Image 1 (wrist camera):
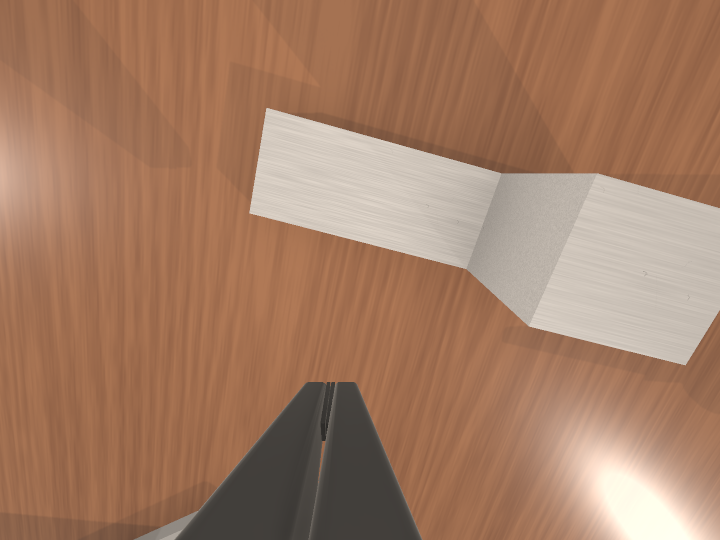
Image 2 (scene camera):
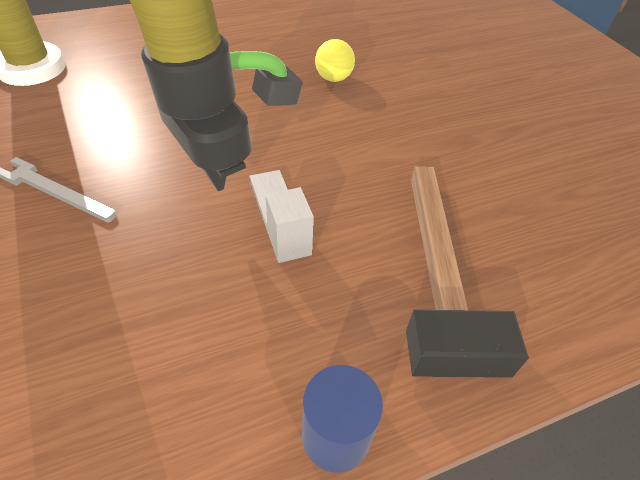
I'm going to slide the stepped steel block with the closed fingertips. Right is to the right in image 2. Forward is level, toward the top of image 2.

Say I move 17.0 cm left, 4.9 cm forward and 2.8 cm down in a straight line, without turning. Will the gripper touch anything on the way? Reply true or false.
false
